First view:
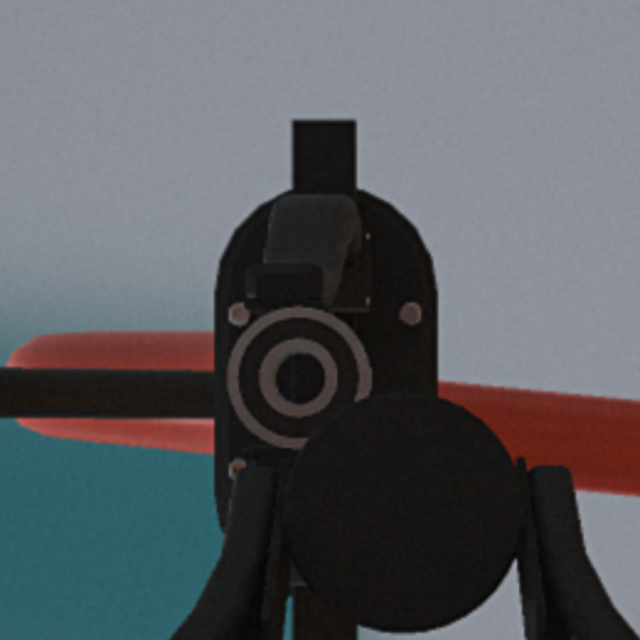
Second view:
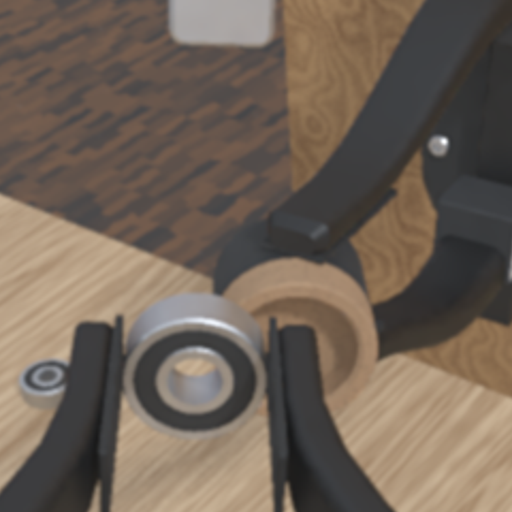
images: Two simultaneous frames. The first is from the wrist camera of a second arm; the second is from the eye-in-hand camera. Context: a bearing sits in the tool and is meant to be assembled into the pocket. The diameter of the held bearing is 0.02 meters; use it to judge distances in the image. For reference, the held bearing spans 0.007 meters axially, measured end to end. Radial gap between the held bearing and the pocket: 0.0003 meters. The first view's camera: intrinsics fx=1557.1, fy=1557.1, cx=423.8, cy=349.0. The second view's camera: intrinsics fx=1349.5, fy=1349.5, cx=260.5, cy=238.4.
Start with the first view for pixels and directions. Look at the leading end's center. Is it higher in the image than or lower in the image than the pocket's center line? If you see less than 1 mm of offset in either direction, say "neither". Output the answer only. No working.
higher
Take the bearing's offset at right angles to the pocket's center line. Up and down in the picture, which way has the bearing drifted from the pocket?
Up
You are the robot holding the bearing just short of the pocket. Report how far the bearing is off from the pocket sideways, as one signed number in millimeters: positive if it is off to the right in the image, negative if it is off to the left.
-15 mm
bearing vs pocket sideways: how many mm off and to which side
15 mm, left
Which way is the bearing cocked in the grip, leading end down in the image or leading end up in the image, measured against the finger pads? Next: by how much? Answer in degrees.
0.0 degrees
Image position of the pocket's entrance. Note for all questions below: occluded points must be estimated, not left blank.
(403, 501)
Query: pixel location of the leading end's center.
(298, 377)
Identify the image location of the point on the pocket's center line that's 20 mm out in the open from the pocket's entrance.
(403, 493)
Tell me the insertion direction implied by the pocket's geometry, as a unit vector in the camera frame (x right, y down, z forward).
[0.01, -0.04, -1.00]
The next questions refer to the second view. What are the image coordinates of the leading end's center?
(195, 353)
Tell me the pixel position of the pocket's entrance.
(295, 355)
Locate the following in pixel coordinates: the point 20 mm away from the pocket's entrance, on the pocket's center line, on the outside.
(302, 429)
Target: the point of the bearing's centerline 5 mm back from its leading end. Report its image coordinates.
(195, 373)
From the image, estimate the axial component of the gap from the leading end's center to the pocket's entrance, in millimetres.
22 mm
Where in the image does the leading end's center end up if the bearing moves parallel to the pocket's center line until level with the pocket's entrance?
(197, 274)
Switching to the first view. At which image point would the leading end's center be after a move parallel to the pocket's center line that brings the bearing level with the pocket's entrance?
(286, 373)
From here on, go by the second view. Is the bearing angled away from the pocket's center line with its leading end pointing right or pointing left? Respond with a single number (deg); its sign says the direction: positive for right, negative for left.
0.0
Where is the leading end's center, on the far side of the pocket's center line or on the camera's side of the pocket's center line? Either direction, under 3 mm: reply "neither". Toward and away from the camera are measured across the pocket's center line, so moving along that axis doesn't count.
camera's side
